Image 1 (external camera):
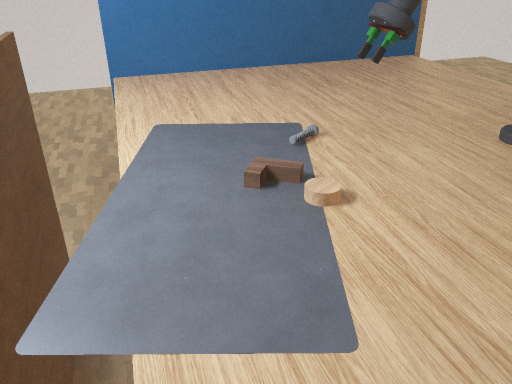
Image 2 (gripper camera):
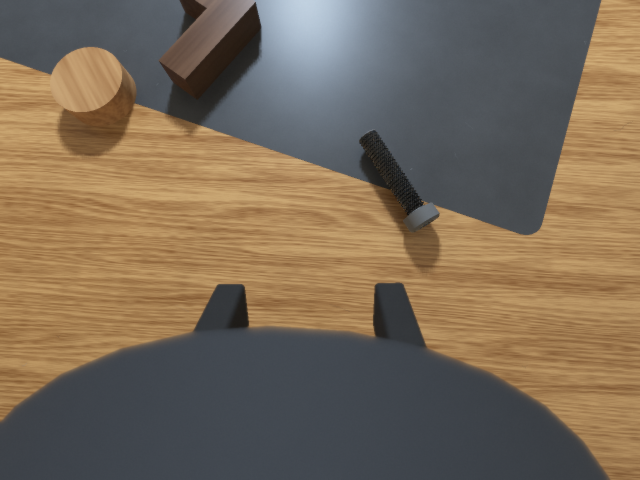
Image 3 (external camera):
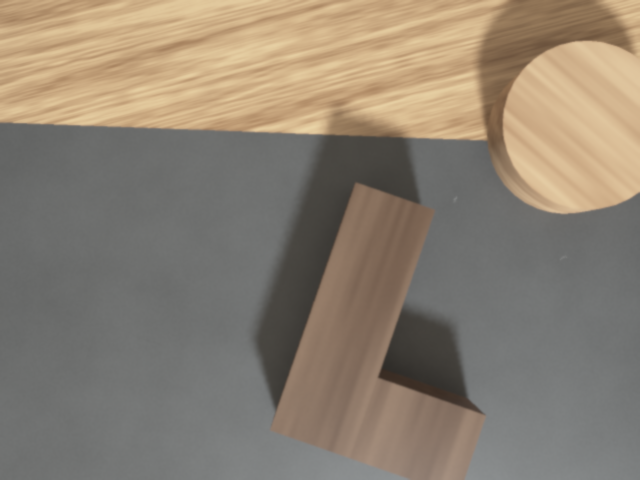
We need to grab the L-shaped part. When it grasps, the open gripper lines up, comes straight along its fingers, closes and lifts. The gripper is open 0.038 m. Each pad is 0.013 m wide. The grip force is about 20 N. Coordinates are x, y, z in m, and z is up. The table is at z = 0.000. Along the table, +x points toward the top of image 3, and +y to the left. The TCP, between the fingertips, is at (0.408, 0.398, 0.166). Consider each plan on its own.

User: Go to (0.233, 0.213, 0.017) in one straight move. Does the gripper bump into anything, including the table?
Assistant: Yes.

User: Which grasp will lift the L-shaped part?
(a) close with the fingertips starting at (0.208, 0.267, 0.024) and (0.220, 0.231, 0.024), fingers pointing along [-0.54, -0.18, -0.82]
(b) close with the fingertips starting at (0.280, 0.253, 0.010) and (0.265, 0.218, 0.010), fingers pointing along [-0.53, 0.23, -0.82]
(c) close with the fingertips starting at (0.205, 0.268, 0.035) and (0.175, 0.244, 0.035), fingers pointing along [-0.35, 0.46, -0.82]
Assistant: (b)

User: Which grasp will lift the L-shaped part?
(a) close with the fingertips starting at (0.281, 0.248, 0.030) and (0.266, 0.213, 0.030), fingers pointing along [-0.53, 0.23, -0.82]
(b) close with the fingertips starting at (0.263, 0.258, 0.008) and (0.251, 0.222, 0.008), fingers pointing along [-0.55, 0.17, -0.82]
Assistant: (b)

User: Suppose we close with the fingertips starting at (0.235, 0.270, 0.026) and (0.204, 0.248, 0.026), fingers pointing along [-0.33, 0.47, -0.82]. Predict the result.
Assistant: A finger hits the L-shaped part on the way in.

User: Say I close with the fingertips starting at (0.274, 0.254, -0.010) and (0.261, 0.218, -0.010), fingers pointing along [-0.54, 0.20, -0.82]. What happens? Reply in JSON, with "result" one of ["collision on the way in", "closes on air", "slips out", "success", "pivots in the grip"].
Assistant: {"result": "collision on the way in"}
